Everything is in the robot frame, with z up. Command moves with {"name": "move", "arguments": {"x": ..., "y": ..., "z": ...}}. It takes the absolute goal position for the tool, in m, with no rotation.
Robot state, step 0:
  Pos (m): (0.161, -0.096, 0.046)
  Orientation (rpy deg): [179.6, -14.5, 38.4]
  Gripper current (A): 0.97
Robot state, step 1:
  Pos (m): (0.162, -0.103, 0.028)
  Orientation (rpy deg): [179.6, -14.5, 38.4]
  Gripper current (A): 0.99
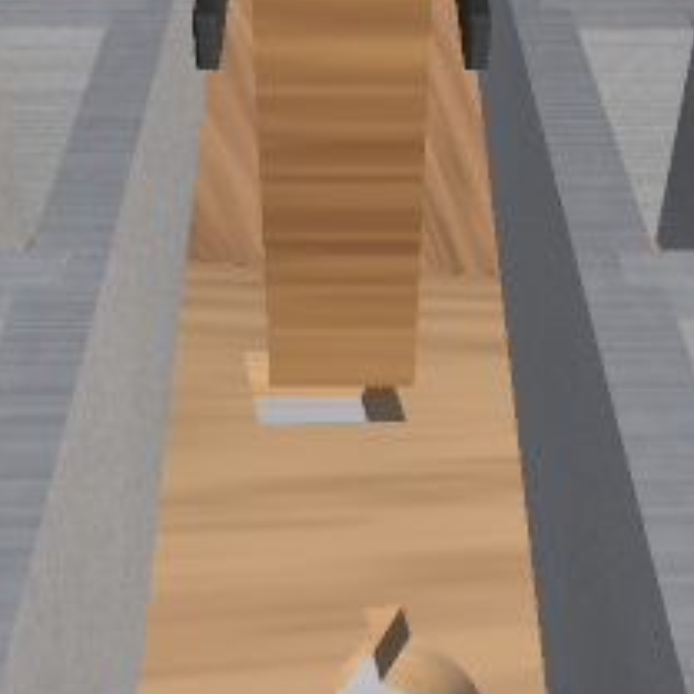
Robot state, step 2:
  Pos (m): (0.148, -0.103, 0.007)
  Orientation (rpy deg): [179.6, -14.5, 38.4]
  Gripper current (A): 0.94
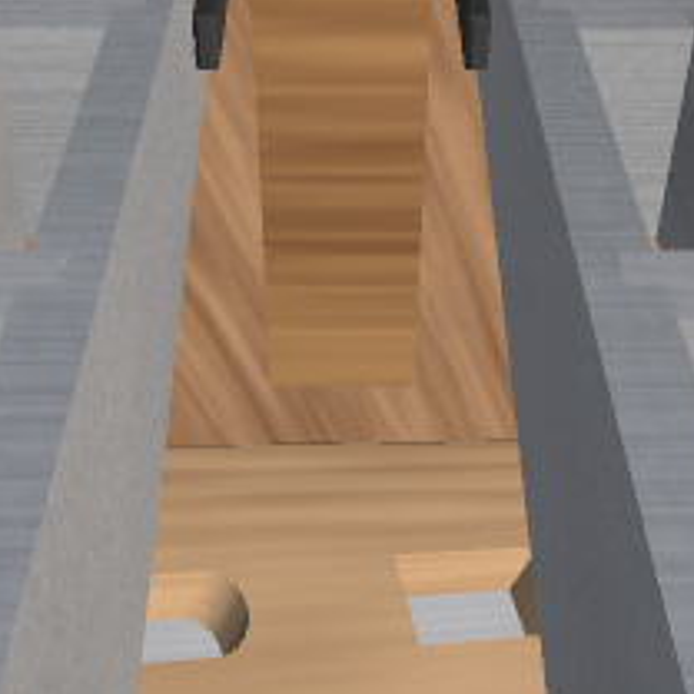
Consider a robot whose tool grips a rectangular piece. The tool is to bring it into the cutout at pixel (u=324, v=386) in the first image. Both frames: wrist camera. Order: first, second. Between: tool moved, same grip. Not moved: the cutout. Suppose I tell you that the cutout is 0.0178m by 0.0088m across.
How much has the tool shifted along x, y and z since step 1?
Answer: (-0.014, 0.000, -0.021)
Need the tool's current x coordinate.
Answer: 0.148 m
